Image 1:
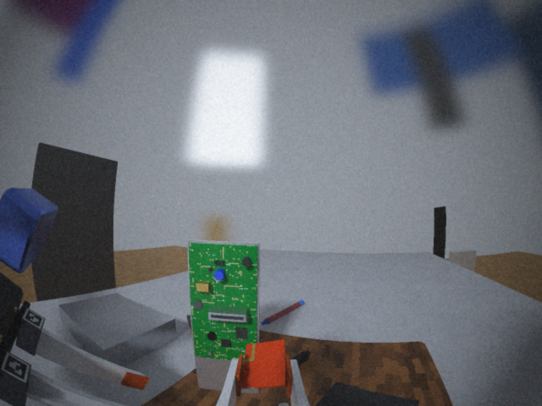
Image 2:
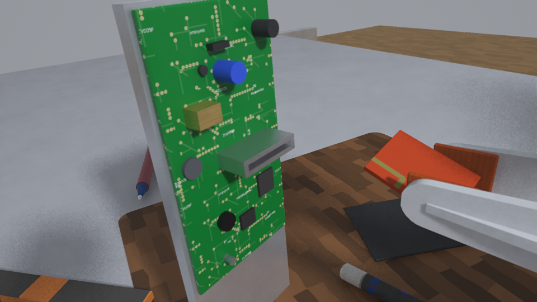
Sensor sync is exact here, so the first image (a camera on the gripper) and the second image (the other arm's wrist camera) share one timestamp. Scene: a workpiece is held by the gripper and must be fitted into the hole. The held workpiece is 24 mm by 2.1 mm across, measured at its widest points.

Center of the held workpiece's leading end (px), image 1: x=265, y=342
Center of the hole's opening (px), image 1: x=227, y=317
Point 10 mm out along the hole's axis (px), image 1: x=224, y=323
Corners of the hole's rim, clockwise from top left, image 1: x=210, y=314, x=243, y=317, x=243, y=320, x=211, y=317
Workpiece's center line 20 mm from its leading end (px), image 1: x=264, y=369
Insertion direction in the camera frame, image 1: [0.00, 0.09, 1.00]
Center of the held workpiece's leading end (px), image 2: x=382, y=148
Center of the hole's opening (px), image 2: x=271, y=154
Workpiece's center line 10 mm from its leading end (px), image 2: x=405, y=163
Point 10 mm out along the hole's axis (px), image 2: x=293, y=161
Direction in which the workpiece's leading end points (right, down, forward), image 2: [-0.72, -0.54, 0.43]
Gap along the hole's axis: 29.9 mm
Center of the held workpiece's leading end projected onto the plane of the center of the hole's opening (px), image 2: x=314, y=133
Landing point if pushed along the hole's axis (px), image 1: x=265, y=322
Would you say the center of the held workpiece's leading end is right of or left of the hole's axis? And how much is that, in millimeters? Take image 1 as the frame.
28.6 mm right
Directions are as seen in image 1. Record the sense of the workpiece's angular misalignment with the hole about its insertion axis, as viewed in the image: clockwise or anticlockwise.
anticlockwise
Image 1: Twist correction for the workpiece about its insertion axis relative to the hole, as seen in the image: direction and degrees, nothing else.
clockwise 17°
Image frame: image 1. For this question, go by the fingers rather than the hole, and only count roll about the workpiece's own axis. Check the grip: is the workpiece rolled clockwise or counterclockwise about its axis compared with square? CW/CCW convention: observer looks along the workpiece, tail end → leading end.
Counterclockwise
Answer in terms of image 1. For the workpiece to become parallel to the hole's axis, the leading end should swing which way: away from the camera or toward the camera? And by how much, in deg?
21° away
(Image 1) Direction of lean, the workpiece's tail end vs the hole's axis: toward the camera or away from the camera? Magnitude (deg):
21° away
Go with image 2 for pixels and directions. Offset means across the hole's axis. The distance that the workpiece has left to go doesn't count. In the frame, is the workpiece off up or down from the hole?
up
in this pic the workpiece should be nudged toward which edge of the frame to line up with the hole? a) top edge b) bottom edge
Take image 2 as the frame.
b
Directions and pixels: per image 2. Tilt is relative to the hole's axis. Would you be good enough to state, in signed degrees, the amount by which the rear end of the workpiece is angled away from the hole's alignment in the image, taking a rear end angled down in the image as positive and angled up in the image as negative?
+19°
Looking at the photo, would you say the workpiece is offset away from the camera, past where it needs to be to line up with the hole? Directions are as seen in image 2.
Yes
